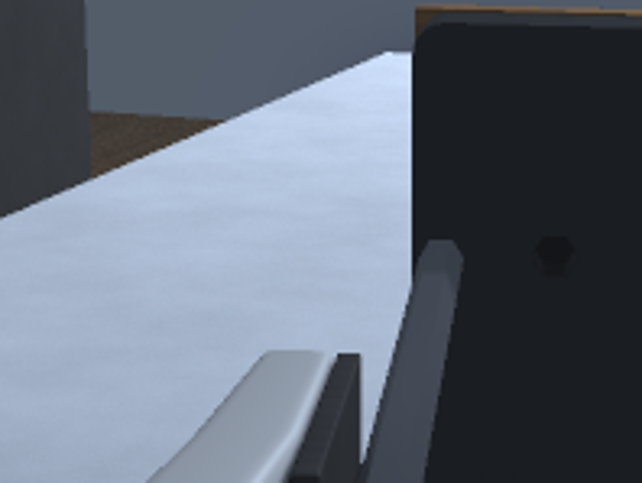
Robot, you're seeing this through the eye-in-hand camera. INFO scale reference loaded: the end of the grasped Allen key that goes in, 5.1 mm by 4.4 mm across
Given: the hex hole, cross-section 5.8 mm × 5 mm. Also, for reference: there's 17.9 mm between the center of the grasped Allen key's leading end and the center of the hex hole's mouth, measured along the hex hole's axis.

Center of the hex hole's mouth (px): [554, 256]
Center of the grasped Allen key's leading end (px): [441, 257]
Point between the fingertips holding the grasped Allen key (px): [545, 453]
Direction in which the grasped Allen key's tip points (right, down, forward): [-0.04, -0.24, 0.97]
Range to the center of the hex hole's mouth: 23.1 cm
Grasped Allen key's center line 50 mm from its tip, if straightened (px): [406, 401]
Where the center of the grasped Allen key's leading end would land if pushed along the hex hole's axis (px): [450, 221]
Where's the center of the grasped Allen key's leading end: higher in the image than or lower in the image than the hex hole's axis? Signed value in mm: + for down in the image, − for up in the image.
-4.7
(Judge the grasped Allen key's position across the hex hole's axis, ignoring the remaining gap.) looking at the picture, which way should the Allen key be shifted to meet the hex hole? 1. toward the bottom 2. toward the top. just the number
1
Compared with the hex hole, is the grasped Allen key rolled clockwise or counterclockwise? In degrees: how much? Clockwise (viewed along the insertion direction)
0 degrees
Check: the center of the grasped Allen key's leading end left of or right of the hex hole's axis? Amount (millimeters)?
Left, 12.9 mm
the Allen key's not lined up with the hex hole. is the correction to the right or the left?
to the right
